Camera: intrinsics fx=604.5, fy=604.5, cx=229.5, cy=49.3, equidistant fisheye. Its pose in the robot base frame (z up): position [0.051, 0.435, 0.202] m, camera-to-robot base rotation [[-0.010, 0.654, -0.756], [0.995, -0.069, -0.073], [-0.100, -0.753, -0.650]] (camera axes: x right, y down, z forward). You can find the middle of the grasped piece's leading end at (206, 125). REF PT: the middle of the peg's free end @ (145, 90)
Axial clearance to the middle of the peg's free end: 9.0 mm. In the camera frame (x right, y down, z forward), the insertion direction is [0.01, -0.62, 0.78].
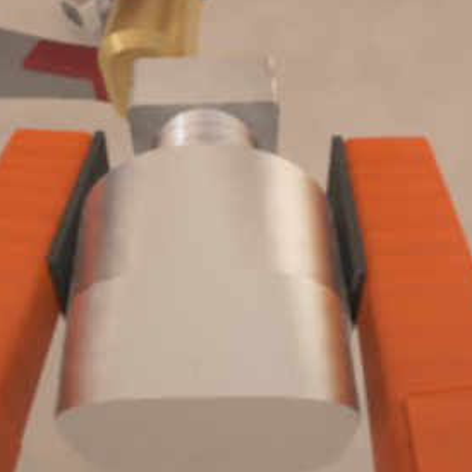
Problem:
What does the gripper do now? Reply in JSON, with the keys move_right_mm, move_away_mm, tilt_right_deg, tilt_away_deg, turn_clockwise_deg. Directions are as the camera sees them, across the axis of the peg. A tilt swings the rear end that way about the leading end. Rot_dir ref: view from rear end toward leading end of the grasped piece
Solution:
{"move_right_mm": -9.9, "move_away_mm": 3.1, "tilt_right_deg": -3, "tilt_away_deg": 1, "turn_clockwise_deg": -5}
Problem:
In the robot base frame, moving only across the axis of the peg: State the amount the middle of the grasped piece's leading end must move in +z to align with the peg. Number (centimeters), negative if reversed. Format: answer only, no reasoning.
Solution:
-0.1
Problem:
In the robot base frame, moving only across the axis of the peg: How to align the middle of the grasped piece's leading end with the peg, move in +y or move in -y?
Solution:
-y
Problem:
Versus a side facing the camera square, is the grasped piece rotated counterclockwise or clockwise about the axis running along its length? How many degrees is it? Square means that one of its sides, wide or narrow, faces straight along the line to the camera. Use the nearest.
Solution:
Counterclockwise, 2°
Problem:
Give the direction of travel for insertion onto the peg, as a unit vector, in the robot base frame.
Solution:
[-1.00, 0.00, -0.04]
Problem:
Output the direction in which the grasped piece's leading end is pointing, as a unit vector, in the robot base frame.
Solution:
[-1.00, -0.05, -0.04]
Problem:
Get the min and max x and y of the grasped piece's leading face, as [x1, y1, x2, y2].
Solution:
[132, 52, 273, 183]
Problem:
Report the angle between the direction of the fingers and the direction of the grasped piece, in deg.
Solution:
13°
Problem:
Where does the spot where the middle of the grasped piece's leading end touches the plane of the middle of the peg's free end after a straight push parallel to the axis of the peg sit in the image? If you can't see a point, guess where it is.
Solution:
(209, 84)
